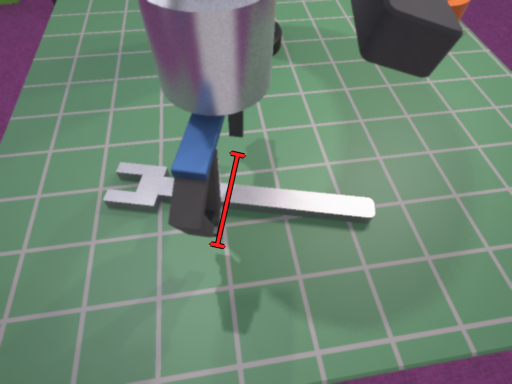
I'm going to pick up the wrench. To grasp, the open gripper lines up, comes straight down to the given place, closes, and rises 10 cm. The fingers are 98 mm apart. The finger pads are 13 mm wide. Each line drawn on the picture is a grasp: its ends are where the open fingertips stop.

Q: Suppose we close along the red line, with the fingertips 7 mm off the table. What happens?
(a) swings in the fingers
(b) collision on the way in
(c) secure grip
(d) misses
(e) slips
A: c
